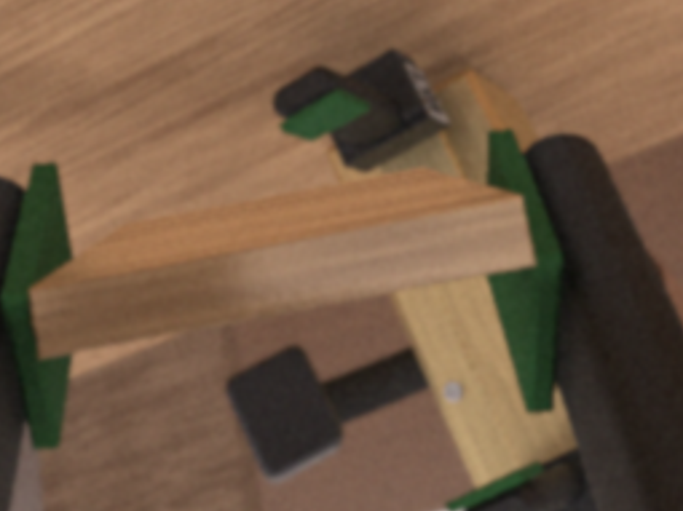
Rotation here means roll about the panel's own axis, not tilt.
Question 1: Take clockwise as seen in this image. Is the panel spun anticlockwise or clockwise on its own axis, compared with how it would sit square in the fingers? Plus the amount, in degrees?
6 degrees anticlockwise
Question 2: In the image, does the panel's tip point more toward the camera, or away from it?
Away
